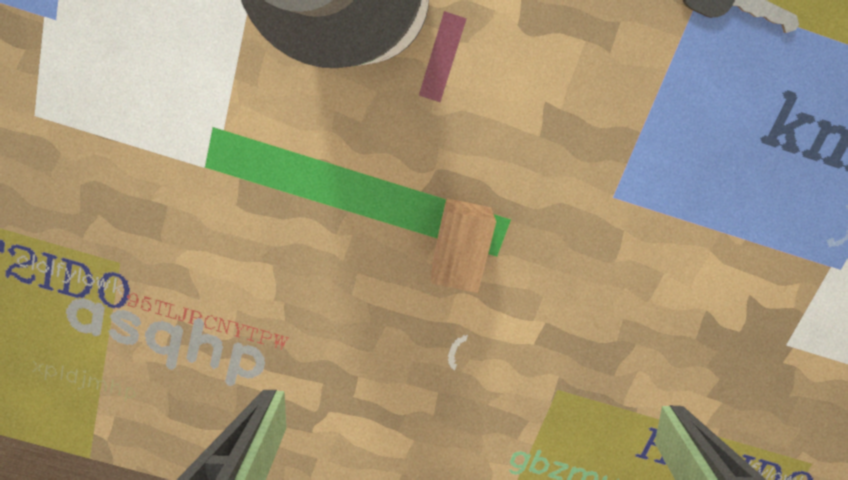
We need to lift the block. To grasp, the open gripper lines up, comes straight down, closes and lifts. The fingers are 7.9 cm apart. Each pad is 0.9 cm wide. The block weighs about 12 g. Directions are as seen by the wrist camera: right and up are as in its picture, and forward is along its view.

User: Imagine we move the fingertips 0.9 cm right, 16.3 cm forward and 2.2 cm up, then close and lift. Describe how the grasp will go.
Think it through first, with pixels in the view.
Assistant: Open fingertips: (383, 269) and (542, 275)
Their height above the table: 0.8 cm
Way in: clear.
The fingers overlap it by 1.8 cm from their tips.
Width at the pads: 2.2 cm
Once gripped, the pads press on it head-on.
Weight: about 12 g
Center of mass: (461, 244), 1.6 cm horizontally from the middle of where it's gripped
The pads can hold that.
Answer: It's held firmly, and lifts cleanly.
